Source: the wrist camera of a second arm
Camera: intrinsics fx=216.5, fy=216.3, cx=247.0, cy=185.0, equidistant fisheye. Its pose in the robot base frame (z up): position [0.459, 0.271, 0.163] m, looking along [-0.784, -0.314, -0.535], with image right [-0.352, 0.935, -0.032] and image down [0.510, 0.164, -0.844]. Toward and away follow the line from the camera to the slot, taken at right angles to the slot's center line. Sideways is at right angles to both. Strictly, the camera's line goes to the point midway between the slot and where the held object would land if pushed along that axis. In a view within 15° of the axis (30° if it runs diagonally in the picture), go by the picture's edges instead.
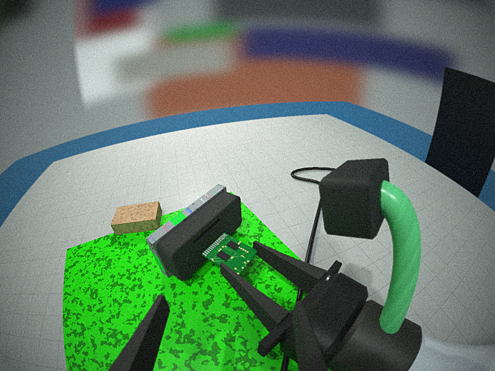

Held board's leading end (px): (213, 243)
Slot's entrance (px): (207, 230)
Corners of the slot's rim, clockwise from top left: (193, 241), (219, 218), (219, 221), (194, 244)
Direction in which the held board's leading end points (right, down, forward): [-0.85, -0.39, 0.36]
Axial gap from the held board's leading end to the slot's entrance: 9.0 mm
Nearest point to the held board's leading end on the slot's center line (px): (215, 235)
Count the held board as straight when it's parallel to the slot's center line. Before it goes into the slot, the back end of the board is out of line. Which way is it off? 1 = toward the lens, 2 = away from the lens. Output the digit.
2
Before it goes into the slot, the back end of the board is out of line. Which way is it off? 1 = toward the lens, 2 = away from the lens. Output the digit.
2
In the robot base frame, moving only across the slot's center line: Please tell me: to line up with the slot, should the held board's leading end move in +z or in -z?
+z
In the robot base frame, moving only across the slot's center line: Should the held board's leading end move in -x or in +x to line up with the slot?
-x
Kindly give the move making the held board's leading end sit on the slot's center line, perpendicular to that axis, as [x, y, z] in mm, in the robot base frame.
[-4.0, 0.9, 6.1]
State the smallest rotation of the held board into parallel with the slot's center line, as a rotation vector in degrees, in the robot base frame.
[9, -2, -2]
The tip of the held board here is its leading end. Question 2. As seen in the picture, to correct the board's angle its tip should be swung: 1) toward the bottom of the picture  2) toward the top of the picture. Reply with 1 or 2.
1
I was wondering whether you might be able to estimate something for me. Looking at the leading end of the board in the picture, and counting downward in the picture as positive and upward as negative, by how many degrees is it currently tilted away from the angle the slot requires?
-4°
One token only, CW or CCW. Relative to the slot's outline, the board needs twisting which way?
CCW
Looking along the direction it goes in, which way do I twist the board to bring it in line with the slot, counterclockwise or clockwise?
Twist it 5° counterclockwise.
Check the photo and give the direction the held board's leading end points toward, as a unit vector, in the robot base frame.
[-0.18, -0.97, 0.16]
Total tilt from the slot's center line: 9°
